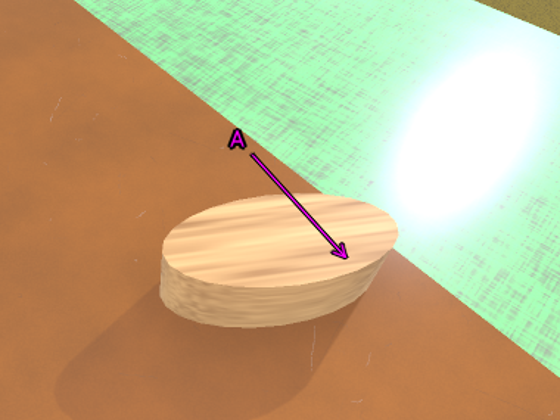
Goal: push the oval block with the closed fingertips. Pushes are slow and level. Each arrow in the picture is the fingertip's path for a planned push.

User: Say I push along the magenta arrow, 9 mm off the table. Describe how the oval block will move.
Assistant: It slides, and turns clockwise by about 25° (seen from above).
